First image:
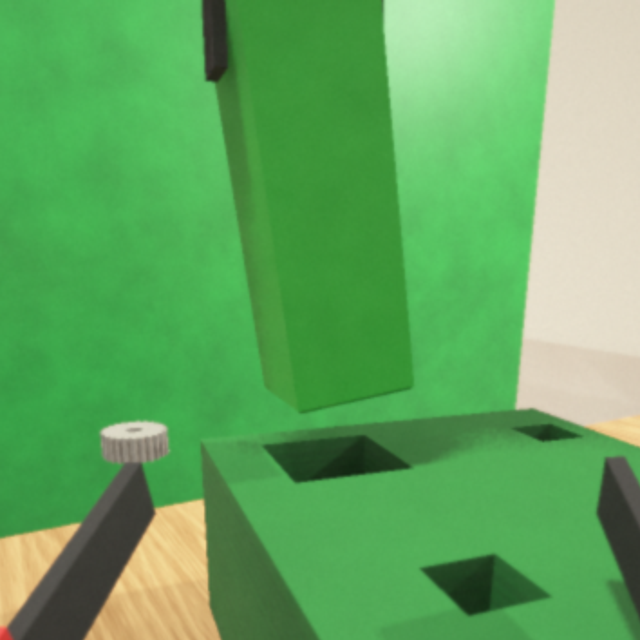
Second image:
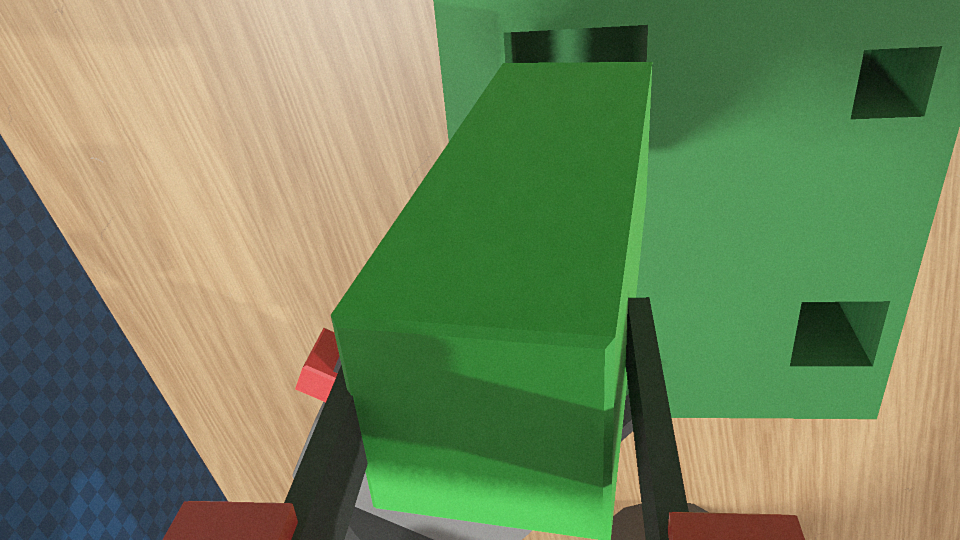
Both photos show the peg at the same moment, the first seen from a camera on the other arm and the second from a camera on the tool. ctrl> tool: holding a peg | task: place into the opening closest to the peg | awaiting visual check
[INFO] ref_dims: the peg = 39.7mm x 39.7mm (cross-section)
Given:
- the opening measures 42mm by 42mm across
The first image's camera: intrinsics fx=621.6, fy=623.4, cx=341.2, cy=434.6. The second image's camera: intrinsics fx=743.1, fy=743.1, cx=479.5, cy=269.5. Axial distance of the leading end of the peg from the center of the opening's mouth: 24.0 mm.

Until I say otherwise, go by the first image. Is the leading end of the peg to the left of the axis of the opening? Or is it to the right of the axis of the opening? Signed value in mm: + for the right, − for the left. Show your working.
Tip at (335, 390), opening at (333, 456)
Gap along the axis ≈ 24.0 mm
Pushed straight in, it lands at (335, 457)
Its miss has a component of 1.2 px to the right
Scale that way ≈ 2.83 px/mm
Offset = 1.2 / 2.83 = 0.4 mm
So: +0.4
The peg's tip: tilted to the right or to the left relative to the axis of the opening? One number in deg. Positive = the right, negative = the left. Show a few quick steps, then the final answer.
Tip at (335, 390)
50 mm back along its center line: (316, 236)
If it were straight, that would be at (337, 235)
The difference has a component of 21.1 px to the left
At about 3.16 px/mm, that's 21.1 / 3.16 = 6.7 mm
Its tail end leans asin(6.7 / 50) = 8° that way, so its tip points to the right
So: +8
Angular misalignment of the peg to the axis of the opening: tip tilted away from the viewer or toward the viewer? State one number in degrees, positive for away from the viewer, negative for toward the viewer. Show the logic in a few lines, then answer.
If it were straight, the peg would be seen about 78° from end-on
It's seen about 76° from end-on
Its tail end leans 78 - 76 = 2° toward the viewer, so its tip points away from the viewer
So: +2
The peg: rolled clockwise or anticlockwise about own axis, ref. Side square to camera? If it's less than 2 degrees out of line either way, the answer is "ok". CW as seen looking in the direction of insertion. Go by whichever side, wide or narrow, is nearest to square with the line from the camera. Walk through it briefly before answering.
Across its tip, its midline runs from (283, 401) to (385, 379)
Square to the camera, that would run from (281, 396) to (390, 383)
So it's rolled about 19° anticlockwise
So: anticlockwise
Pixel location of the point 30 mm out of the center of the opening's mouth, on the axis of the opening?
(334, 372)
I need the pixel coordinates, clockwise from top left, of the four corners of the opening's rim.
(261, 445), (364, 434), (414, 468), (294, 483)
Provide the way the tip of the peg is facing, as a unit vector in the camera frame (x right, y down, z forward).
[0.12, 0.94, 0.32]
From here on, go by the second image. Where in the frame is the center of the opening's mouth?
(575, 97)
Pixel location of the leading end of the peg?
(577, 131)
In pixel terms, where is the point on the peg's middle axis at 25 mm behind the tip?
(564, 168)
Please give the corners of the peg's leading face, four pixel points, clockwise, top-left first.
(508, 66), (647, 65), (642, 193), (515, 189)
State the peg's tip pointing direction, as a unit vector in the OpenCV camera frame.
[0.23, -0.53, 0.82]
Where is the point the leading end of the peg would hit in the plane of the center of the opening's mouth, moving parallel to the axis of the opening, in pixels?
(575, 101)
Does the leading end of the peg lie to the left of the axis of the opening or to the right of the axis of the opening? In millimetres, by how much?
0.0 mm
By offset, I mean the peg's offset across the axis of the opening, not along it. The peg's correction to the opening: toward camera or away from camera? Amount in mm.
Toward camera, 1.0 mm.
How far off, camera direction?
1.0 mm too far from the camera.
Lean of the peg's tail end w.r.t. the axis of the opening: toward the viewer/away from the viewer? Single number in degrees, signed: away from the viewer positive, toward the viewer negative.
-1
